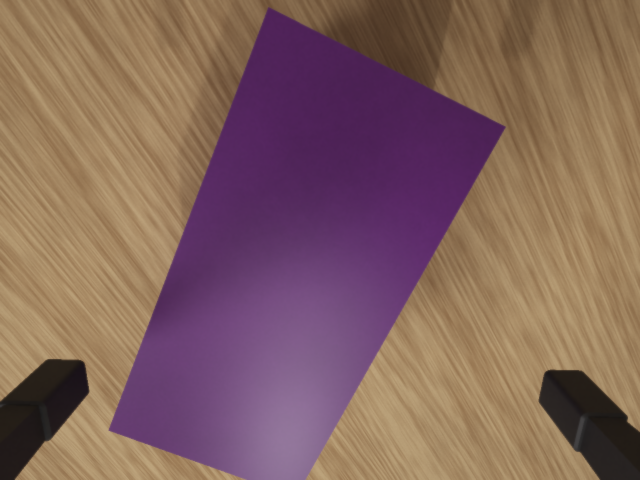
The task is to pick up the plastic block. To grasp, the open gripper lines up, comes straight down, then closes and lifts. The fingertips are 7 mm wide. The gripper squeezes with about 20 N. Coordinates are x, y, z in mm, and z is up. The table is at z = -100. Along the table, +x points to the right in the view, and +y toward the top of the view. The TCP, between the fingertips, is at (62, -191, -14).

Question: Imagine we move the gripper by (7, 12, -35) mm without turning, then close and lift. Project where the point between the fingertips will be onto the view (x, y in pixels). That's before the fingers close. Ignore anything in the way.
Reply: (338, 276)

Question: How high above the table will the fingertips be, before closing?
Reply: 51 mm

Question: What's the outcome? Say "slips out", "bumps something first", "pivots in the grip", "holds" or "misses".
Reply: holds

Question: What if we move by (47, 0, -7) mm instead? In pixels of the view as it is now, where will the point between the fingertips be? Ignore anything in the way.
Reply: (502, 365)

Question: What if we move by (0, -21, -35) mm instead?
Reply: (316, 369)

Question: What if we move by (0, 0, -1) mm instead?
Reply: (314, 380)

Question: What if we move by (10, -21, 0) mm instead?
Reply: (355, 452)

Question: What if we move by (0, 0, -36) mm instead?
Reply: (316, 311)

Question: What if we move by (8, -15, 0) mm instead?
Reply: (348, 434)

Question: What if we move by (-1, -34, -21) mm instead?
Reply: (312, 435)

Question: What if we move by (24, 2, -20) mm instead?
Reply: (401, 331)
